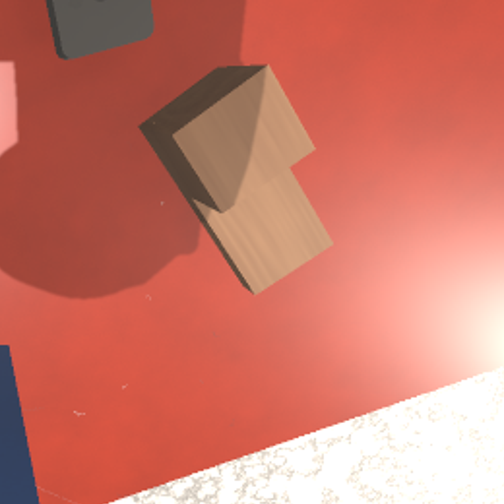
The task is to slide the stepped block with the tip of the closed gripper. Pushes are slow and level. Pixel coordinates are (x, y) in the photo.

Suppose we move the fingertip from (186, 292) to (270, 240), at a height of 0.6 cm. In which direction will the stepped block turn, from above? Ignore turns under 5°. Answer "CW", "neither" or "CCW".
CCW
